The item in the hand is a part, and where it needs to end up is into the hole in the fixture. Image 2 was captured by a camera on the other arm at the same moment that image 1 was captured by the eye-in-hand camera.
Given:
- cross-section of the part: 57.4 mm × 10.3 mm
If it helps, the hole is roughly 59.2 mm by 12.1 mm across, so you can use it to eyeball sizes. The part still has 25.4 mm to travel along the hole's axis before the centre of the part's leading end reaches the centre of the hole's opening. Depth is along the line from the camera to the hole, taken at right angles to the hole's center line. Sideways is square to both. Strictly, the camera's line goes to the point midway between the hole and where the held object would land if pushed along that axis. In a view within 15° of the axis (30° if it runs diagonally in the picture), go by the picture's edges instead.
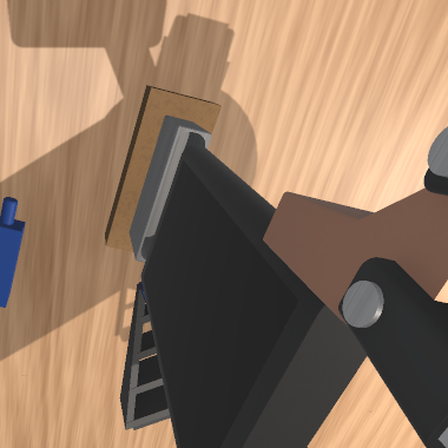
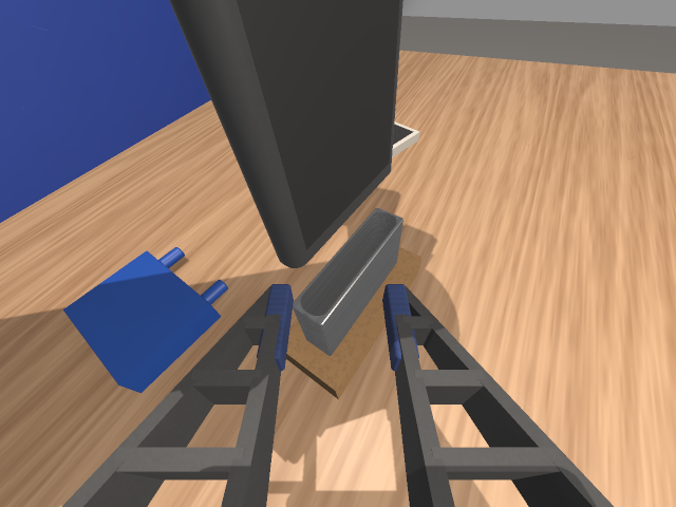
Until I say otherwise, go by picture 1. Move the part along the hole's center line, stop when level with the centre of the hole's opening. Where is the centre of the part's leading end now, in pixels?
(162, 200)

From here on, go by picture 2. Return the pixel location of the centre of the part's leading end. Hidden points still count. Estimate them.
(341, 207)

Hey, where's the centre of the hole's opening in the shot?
(353, 256)

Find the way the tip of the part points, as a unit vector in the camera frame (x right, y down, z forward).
[0.09, 0.62, 0.78]

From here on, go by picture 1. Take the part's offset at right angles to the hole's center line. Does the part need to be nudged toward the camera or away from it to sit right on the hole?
Away from it

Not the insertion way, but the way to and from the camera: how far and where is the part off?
2.4 mm too close to the camera

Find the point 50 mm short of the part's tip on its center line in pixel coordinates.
(203, 285)

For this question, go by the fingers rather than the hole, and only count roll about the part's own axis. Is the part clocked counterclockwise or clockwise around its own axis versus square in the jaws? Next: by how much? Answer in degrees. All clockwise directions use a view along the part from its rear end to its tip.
0°

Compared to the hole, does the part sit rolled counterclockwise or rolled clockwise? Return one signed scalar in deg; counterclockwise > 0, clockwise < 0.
0

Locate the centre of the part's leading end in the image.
(173, 220)

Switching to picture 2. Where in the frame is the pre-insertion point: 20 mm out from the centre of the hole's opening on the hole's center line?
(351, 222)

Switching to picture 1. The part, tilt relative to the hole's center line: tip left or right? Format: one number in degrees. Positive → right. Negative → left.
1

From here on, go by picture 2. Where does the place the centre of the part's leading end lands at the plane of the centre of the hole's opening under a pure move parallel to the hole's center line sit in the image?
(345, 253)

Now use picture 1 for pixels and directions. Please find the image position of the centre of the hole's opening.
(171, 201)

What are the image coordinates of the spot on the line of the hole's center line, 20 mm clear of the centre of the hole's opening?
(180, 217)

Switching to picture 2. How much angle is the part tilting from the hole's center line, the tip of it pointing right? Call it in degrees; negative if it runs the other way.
1
